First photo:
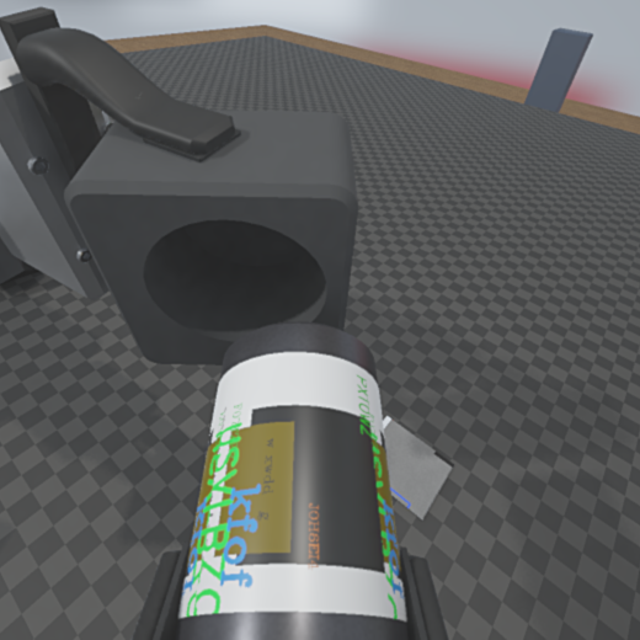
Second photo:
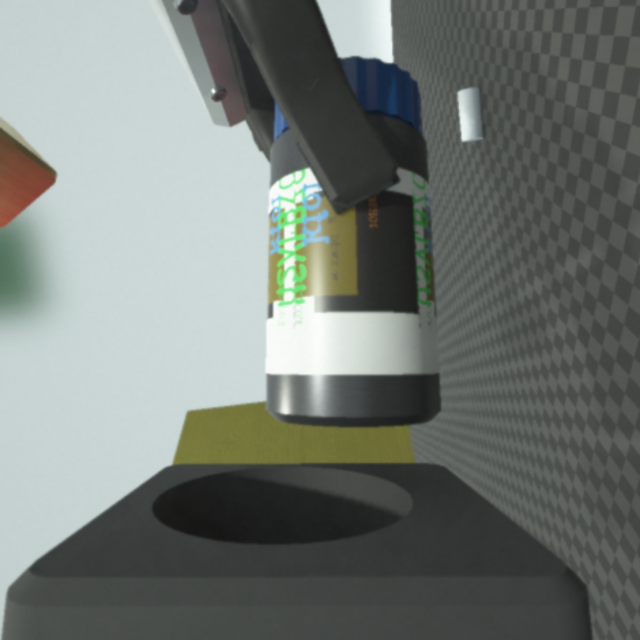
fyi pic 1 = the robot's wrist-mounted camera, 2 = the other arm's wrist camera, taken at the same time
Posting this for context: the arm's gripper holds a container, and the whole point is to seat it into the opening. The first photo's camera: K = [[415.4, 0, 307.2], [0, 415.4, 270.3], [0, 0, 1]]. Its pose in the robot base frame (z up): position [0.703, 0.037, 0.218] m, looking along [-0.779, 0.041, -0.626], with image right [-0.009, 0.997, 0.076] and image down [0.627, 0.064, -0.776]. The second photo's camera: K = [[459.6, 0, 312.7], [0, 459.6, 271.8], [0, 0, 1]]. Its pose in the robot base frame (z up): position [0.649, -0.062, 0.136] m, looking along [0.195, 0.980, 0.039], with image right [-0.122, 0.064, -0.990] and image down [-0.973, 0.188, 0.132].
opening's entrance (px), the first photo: (236, 290)
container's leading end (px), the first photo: (299, 362)
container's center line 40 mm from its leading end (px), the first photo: (294, 554)
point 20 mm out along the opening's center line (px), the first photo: (223, 361)
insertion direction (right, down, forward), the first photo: [0.02, -0.72, 0.70]
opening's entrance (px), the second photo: (284, 495)
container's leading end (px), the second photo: (352, 417)
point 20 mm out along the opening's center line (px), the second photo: (285, 378)
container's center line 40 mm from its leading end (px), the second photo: (349, 236)
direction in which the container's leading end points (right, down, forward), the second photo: [0.00, 0.98, -0.20]
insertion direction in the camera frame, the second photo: [0.00, 0.98, -0.19]
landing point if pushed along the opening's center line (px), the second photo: (353, 473)
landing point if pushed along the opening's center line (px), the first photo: (300, 325)
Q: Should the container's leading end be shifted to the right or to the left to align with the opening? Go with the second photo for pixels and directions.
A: left
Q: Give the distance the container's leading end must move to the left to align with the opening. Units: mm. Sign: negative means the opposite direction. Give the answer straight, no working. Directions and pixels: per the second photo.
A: +13.2
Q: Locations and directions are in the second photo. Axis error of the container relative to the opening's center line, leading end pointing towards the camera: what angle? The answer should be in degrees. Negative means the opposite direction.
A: +1
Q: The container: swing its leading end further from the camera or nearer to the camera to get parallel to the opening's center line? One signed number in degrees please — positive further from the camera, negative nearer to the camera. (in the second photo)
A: +1
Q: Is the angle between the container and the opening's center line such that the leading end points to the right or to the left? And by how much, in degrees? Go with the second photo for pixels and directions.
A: 0°
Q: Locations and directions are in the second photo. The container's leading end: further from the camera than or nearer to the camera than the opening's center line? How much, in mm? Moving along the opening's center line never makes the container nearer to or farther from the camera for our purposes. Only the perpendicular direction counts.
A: further, 15.9 mm
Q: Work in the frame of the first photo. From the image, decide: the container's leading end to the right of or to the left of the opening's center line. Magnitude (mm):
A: right, 17.1 mm
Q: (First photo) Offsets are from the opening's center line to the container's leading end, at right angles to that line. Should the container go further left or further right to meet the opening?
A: left
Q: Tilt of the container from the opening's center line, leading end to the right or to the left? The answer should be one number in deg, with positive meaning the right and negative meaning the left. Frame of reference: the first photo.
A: -1
